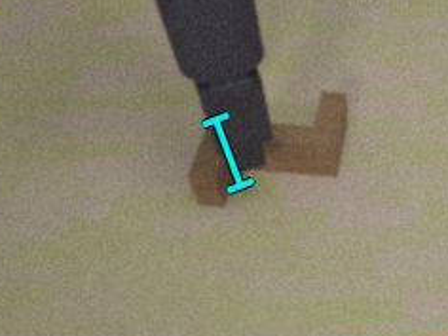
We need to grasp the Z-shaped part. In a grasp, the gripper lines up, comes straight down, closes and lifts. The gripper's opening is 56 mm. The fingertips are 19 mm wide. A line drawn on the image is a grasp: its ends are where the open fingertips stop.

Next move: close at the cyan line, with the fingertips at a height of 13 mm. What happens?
It's held firmly, and lifts cleanly.
